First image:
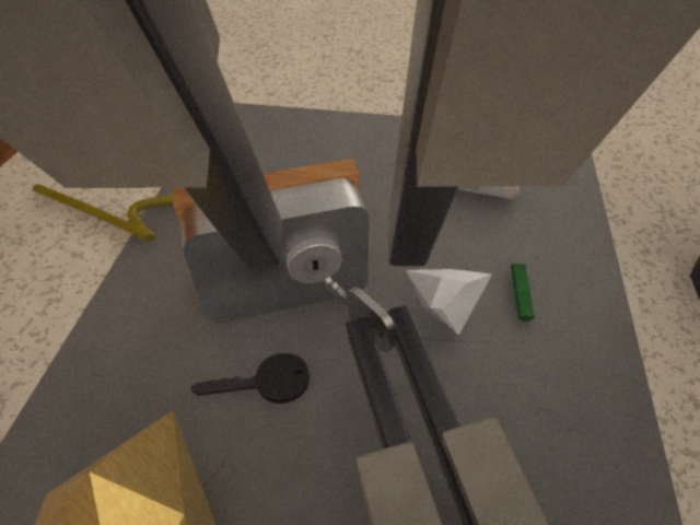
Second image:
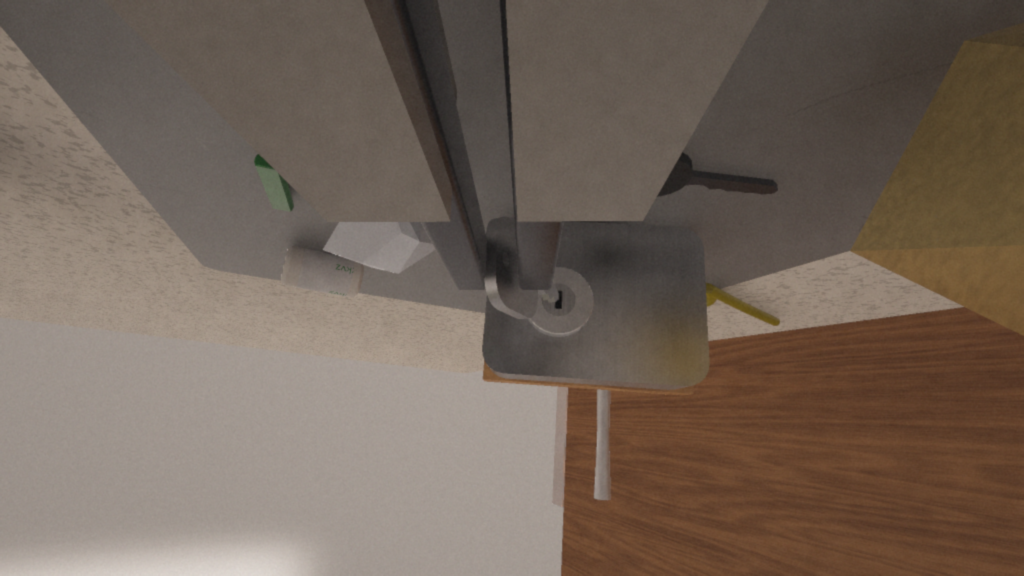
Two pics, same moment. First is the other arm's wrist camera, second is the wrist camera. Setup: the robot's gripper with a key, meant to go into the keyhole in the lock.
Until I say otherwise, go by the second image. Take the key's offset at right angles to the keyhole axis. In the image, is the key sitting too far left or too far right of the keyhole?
Left
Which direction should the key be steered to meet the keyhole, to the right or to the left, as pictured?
It should be steered to the right.
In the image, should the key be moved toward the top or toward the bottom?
Top
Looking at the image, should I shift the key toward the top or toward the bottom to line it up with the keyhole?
Shift it toward the top of the image.
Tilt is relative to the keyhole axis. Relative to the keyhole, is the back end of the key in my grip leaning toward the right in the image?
No
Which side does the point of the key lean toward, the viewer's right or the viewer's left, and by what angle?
The viewer's right, 26°
